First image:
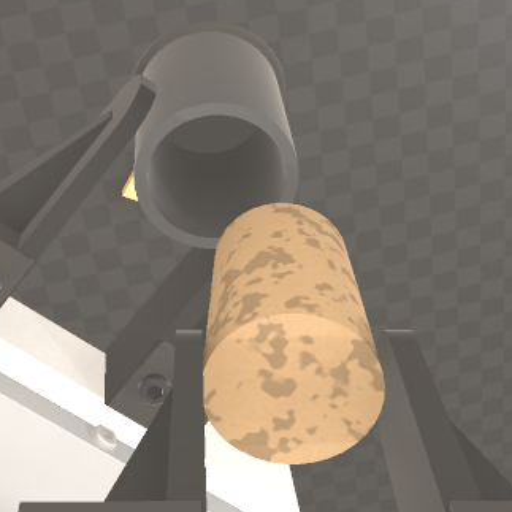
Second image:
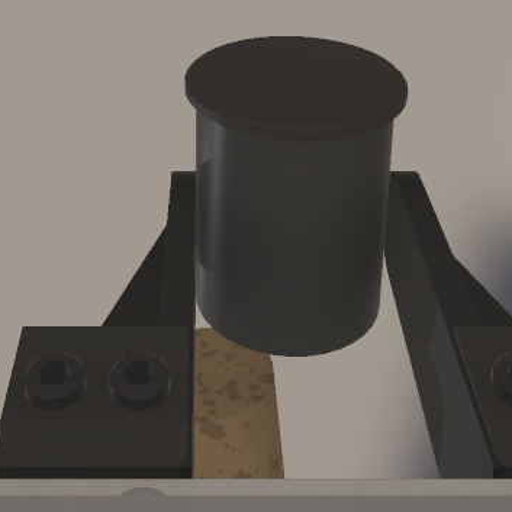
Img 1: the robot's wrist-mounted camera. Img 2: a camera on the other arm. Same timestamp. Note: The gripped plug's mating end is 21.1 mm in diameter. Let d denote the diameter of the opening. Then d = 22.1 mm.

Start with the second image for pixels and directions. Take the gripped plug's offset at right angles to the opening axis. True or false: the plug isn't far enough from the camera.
True

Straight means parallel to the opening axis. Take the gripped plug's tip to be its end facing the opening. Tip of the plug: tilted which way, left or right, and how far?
4° to the left

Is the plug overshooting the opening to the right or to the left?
left

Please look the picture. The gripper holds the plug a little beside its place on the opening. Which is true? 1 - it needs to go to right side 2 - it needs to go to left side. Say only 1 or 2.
1

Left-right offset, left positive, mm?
11.4 mm
